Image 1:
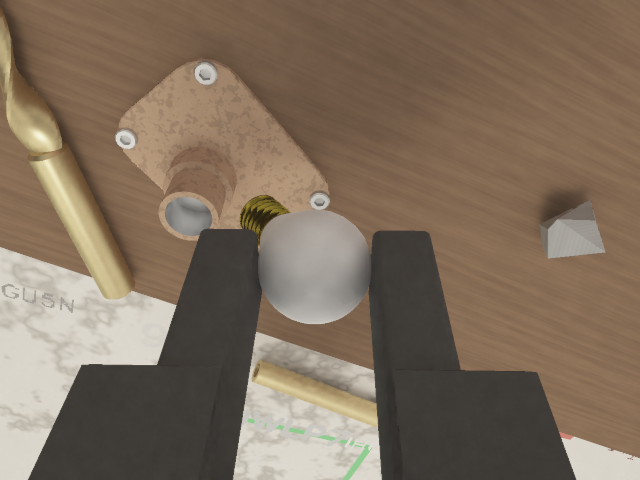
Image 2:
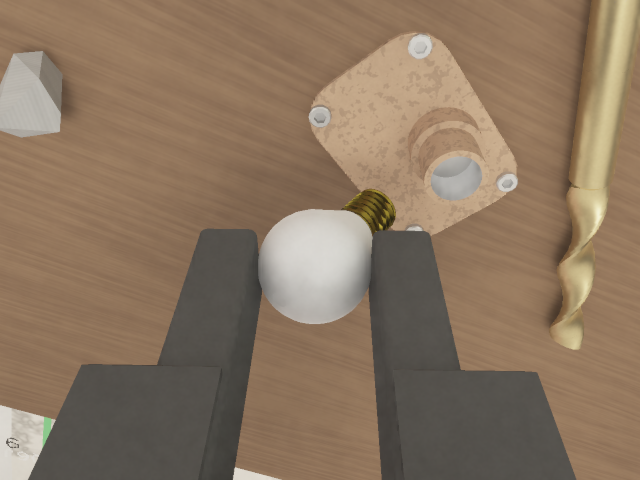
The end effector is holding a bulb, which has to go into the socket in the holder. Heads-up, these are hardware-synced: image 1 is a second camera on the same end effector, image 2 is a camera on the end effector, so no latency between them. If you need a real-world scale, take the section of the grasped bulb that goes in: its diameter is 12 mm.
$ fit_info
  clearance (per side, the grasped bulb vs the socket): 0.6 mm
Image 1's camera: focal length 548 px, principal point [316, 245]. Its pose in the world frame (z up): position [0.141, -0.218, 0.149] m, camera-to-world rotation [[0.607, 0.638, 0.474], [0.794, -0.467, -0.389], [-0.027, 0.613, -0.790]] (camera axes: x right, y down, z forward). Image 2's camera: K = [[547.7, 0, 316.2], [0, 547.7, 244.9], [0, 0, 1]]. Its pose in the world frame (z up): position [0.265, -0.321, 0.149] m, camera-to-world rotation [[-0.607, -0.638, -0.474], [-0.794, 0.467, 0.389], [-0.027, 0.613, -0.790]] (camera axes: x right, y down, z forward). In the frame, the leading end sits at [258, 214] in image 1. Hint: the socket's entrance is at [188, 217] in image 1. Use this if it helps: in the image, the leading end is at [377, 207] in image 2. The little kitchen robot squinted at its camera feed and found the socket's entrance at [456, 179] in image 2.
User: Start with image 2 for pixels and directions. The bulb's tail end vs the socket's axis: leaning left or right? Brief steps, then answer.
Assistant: Leading end at [377, 207]
30 mm back along its center line: [307, 273]
If it were straight, that would be at [385, 285]
The difference has a component of 74.9 px left
At about 4.48 px/mm, that's 74.9 / 4.48 = 16.7 mm
Its tail end leans asin(16.7 / 30) = 34° that way, so its leading end points right
Final answer: left
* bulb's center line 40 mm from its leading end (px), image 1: [347, 296]
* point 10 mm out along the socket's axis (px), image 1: [180, 238]
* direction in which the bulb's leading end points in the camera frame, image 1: [-0.54, -0.48, 0.69]
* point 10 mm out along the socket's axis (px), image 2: [463, 200]
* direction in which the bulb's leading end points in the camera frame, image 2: [0.59, -0.53, 0.61]
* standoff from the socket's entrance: 6.0 mm
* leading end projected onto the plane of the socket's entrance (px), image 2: [375, 195]
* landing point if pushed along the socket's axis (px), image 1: [261, 201]

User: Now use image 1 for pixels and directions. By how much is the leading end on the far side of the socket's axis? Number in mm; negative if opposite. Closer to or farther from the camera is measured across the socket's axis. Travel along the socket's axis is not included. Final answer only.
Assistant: -11.7

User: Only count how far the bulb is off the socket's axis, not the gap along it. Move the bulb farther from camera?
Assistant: Yes

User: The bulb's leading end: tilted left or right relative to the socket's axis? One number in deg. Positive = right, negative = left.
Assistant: -31

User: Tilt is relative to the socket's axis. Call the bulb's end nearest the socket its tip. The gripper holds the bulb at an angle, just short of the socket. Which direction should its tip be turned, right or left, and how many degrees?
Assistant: Right, 31 degrees
